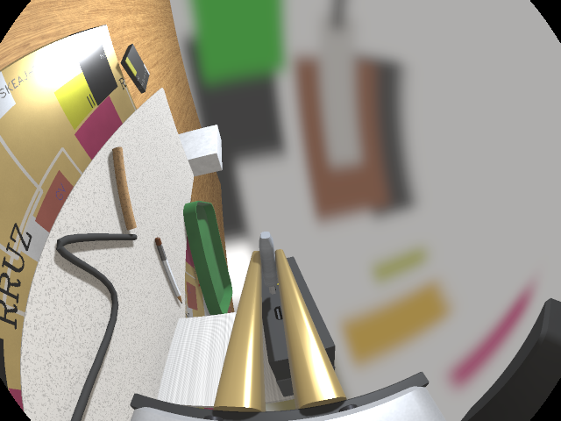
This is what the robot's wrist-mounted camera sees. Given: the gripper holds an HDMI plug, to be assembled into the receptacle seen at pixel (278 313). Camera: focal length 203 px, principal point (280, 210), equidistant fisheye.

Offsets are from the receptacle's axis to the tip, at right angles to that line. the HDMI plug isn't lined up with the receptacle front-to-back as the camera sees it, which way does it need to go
forward, toward the camera
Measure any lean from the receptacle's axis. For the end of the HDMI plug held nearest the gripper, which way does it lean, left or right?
right
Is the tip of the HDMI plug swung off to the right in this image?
No.
